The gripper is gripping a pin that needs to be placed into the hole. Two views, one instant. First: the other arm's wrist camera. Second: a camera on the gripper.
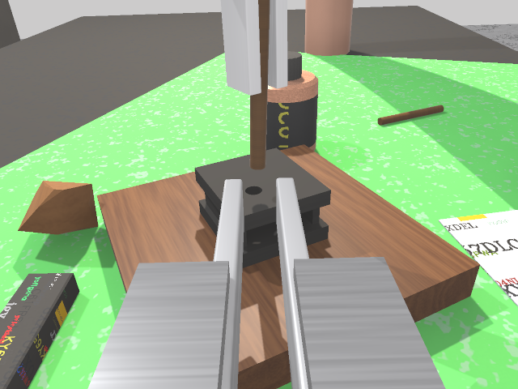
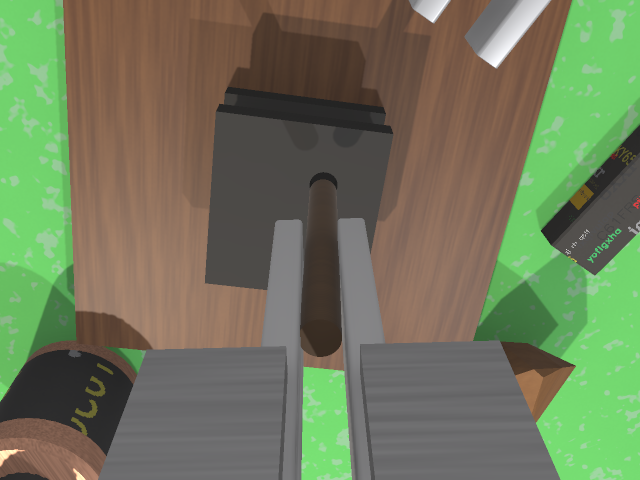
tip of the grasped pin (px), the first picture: (257, 166)
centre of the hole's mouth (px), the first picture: (253, 190)
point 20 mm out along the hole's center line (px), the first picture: (251, 138)
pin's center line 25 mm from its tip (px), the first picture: (258, 95)
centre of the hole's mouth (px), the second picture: (323, 185)
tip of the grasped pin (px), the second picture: (323, 192)
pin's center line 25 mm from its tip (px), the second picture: (322, 242)
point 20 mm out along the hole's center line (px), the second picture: (325, 224)
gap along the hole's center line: 10.9 mm
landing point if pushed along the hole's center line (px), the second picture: (322, 172)
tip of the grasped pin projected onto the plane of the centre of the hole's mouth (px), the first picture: (258, 193)
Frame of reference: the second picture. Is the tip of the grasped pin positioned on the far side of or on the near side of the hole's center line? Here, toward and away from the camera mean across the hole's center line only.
near side
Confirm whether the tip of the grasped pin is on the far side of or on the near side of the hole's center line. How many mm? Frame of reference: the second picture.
2.9 mm to the near side
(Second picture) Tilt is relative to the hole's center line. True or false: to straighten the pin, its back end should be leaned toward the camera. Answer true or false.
false
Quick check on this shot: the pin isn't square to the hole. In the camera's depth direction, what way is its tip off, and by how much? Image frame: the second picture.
Away from the camera, 3°
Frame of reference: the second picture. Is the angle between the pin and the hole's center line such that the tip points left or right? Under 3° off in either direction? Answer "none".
none
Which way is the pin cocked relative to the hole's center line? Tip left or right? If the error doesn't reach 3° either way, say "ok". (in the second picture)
ok
